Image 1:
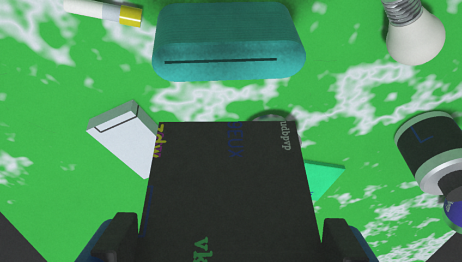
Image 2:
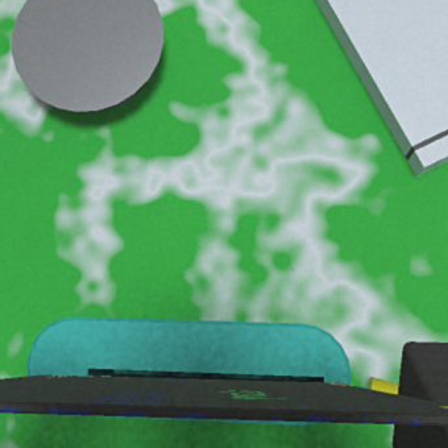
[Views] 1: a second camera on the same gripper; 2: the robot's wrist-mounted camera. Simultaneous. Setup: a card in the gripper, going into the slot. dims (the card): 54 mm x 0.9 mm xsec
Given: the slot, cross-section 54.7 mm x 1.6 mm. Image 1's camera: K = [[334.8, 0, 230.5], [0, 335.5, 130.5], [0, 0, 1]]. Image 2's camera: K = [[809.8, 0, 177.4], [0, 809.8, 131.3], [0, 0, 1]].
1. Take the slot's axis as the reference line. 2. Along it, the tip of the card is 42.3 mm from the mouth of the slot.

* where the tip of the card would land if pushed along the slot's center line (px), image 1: (220, 60)
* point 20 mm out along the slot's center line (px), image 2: (197, 378)
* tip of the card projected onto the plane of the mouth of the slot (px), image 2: (204, 376)
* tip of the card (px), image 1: (227, 121)
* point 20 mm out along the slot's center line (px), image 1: (224, 86)
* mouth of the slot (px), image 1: (221, 60)
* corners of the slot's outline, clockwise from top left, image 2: (90, 368), (320, 376), (320, 384), (90, 375)
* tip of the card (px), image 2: (188, 381)

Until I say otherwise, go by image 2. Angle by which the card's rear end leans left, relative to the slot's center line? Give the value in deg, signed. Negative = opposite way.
-3.5

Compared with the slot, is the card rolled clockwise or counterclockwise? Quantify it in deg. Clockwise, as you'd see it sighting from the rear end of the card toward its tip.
counterclockwise, 0.5 deg
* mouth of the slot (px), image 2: (203, 376)
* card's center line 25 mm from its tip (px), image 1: (228, 172)
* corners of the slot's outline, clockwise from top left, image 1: (165, 61), (275, 57), (275, 60), (166, 63)
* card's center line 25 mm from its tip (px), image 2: (183, 386)

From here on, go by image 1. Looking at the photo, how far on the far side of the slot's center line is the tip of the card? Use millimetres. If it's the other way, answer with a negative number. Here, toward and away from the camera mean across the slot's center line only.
-0.1

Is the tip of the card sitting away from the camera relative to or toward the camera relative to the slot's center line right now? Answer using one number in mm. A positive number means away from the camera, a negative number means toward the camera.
-0.1
